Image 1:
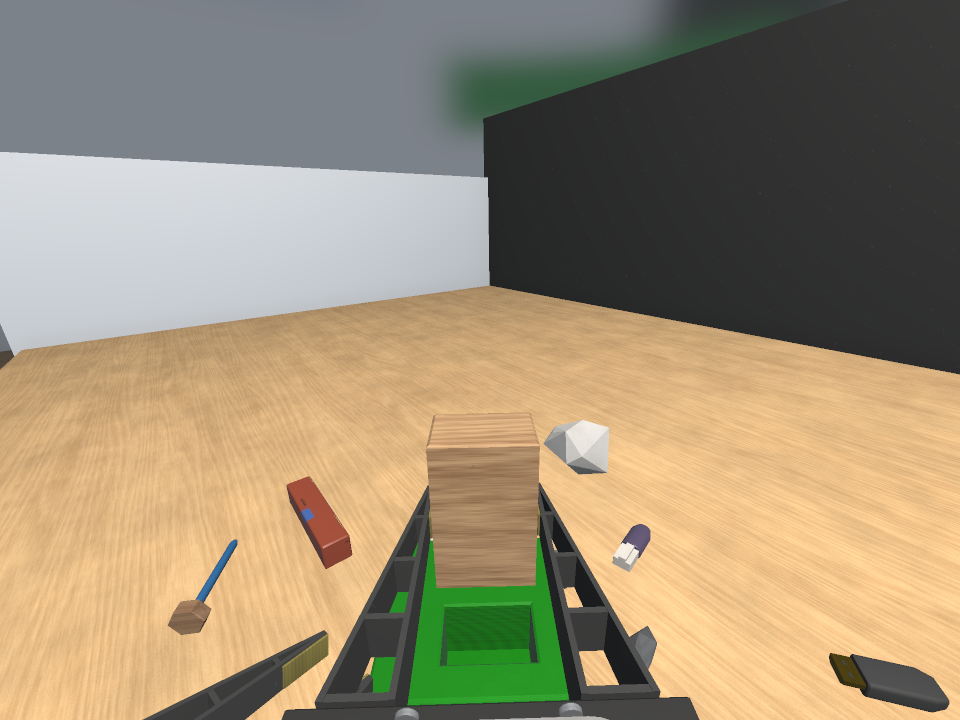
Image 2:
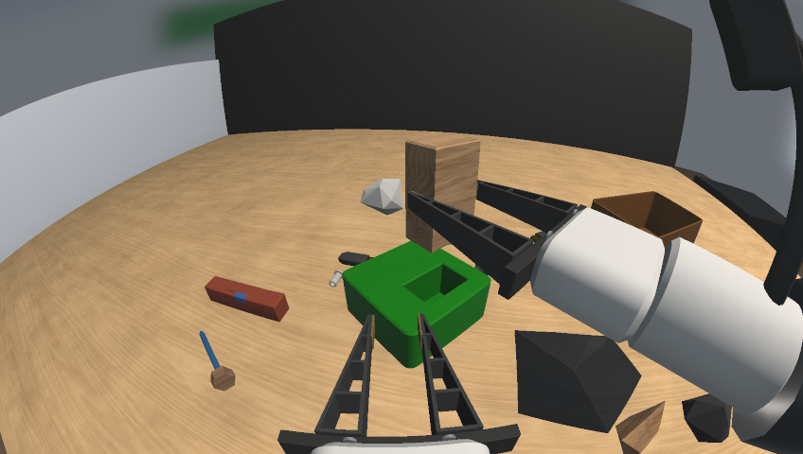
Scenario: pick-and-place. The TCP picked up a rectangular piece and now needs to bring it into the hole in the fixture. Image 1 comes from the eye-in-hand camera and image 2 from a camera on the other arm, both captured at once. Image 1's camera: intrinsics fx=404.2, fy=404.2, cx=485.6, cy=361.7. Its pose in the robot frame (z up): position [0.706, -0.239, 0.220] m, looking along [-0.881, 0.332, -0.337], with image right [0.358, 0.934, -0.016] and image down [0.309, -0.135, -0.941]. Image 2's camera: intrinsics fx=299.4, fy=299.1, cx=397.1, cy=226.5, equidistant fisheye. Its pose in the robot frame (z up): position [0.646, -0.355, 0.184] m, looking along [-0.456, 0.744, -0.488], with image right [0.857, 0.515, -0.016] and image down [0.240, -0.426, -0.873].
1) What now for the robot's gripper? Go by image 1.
It's lined up and straight, so guide it straight in.
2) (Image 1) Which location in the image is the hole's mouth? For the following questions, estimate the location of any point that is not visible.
[488, 631]
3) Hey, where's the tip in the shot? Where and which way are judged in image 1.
[485, 564]
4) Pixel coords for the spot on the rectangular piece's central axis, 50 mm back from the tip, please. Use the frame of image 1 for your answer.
[483, 464]
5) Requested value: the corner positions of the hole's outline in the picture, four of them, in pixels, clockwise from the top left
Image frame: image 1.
[444, 605], [530, 603], [538, 660], [439, 663]
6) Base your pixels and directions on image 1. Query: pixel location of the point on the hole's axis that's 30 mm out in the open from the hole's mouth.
[487, 582]
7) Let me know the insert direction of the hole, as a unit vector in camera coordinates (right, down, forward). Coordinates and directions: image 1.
[0.02, 0.94, 0.34]
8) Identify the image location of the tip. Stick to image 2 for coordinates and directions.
[439, 236]
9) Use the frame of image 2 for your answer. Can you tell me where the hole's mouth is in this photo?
[436, 281]
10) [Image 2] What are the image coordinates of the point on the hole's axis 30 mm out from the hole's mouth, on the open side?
[438, 248]
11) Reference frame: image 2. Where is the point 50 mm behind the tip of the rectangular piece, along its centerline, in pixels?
[443, 165]
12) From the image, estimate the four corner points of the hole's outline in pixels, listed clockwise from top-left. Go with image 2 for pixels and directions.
[402, 284], [442, 262], [468, 278], [428, 304]
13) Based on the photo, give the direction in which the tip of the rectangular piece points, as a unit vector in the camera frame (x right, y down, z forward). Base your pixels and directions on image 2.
[0.02, 0.87, 0.49]
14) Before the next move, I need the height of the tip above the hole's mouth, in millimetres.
40.9 mm
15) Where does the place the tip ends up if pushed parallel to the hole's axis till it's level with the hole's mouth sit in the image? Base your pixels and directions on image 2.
[436, 282]
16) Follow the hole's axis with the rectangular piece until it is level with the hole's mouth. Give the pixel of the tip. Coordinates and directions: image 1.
[487, 632]
